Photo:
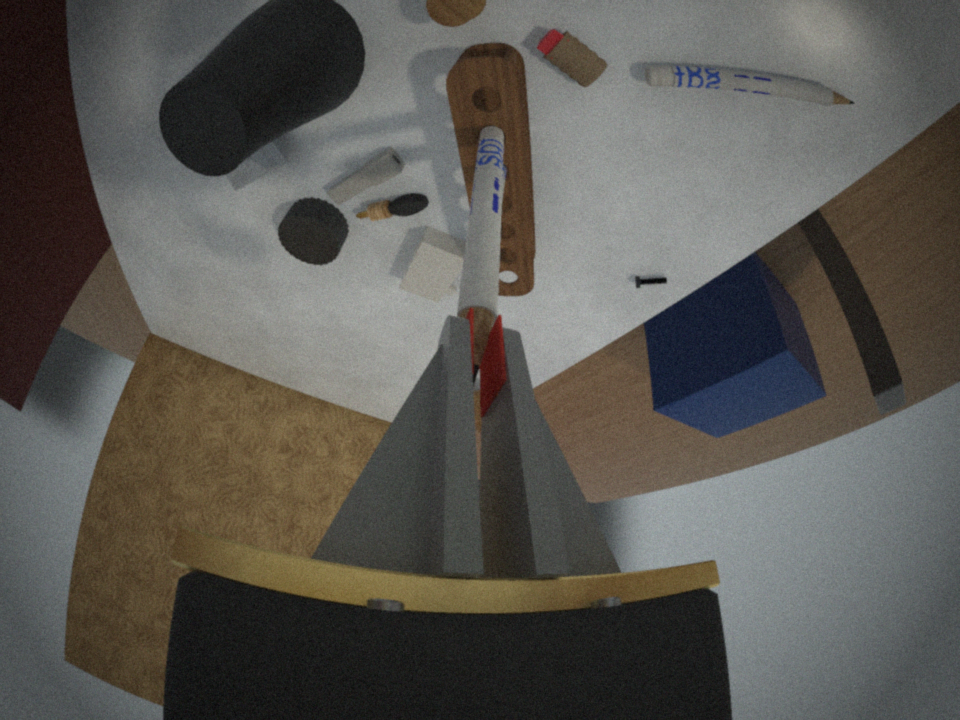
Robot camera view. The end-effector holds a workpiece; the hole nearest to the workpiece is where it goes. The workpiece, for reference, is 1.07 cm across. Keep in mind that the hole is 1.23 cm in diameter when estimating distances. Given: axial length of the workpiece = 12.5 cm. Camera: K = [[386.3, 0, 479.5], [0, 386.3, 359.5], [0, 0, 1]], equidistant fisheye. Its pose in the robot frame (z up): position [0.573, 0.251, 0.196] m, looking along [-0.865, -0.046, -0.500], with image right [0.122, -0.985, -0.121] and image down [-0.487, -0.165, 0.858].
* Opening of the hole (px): (490, 138)

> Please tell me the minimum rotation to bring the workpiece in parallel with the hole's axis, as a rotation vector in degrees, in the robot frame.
[-3, 0, 0]
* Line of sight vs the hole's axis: 27.4°
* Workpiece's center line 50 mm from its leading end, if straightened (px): (478, 195)
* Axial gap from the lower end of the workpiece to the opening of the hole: 0.4 mm

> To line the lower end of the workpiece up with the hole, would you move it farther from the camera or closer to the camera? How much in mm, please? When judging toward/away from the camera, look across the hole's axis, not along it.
Farther, 2.0 mm

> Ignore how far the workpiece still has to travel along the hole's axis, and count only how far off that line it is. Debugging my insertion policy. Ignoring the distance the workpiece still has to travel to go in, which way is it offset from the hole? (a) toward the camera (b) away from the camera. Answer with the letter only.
a
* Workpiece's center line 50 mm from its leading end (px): (486, 196)

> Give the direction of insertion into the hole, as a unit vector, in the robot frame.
[0.00, 0.00, -1.00]

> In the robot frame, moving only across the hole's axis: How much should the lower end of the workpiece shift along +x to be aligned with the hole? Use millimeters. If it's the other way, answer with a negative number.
-2.0
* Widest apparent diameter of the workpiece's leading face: 19 px
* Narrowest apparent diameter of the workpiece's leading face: 16 px

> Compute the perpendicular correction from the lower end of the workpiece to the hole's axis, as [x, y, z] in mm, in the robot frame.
[-2.0, 0.5, 0.0]
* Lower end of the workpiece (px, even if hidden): (491, 135)
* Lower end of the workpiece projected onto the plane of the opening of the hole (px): (492, 135)
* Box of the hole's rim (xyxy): [477, 126, 503, 149]
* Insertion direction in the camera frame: [0.12, -0.86, 0.50]
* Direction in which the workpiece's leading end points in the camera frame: [0.06, -0.86, 0.50]

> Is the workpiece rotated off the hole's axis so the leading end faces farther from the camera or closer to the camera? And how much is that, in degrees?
Farther, 0.6°

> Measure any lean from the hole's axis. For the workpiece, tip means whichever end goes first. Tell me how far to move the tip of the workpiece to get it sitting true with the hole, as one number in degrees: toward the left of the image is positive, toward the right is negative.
-3.5°

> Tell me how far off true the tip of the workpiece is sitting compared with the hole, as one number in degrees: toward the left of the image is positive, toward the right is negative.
3.5°
